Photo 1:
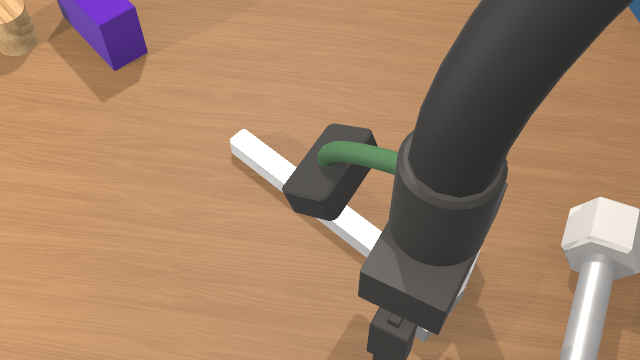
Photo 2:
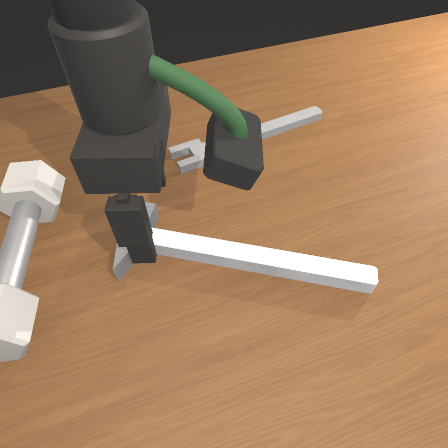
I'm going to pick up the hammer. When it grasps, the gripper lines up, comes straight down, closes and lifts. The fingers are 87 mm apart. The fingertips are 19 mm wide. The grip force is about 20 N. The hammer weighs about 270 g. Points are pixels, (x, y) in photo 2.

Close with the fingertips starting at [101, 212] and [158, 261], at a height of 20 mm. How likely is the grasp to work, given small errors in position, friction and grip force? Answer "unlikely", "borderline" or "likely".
borderline
